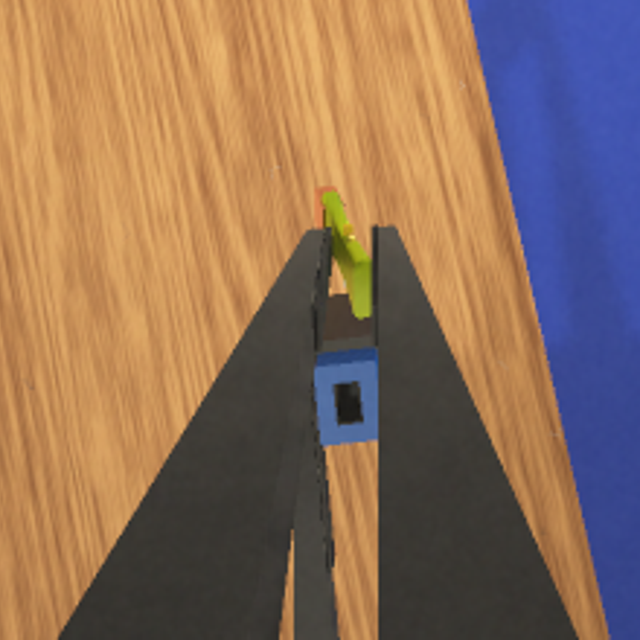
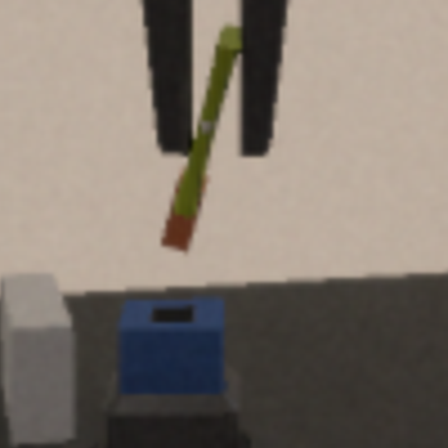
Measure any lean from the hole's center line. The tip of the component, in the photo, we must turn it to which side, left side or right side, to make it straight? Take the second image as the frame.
right
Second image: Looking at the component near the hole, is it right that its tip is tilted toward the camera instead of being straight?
No
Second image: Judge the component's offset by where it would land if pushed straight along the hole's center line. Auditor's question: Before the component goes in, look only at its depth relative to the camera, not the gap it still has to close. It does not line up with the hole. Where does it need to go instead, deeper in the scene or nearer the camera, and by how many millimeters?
Nearer the camera, 34.6 mm
